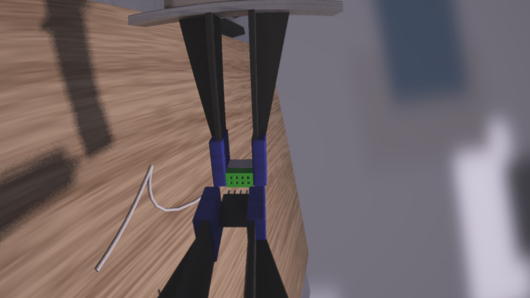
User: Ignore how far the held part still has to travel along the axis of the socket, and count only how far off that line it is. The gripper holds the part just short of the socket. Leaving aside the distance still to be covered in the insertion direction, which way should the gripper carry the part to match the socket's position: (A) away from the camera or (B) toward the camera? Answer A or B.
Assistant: B
